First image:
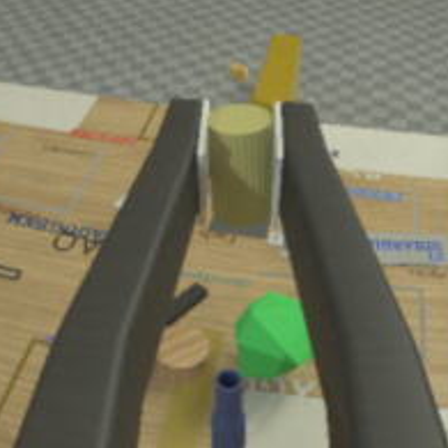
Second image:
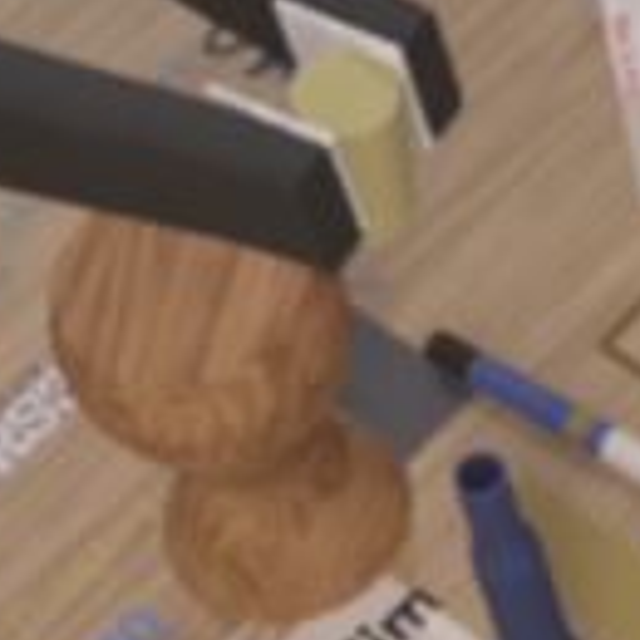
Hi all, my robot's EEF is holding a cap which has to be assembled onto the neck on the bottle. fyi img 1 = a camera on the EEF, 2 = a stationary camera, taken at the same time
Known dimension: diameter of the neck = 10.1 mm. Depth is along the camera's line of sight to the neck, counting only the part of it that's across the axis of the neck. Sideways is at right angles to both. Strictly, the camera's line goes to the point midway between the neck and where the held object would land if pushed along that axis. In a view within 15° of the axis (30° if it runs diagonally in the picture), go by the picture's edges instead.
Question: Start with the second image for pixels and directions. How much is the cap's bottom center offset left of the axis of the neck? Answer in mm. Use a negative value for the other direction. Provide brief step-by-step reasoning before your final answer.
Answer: Bottom at (363, 203), neck at (479, 473)
Gap along the axis ≈ 86.5 mm
Pushed straight on, it lands at (460, 483)
Its miss has a component of 20.9 px left
Scale that way ≈ 5.5 px/mm
Offset = 20.9 / 5.5 = 3.8 mm
Final answer: 3.8
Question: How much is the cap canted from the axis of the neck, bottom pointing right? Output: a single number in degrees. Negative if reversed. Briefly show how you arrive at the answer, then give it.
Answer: Bottom at (363, 203)
20 mm back along its center line: (350, 126)
If it were straight, that would be at (336, 126)
The difference has a component of 13.4 px right
At about 6.56 px/mm, that's 13.4 / 6.56 = 2.0 mm
Its rear end leans asin(2.0 / 20) = 6° that way, so its bottom points left
Final answer: -6
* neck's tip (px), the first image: (228, 379)
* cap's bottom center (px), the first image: (242, 209)
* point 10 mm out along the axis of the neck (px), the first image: (228, 364)
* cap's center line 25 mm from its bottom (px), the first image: (239, 130)
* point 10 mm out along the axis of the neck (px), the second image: (469, 444)
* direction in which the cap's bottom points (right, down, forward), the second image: [-0.07, 0.44, 0.89]
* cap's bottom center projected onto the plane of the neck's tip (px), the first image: (237, 384)
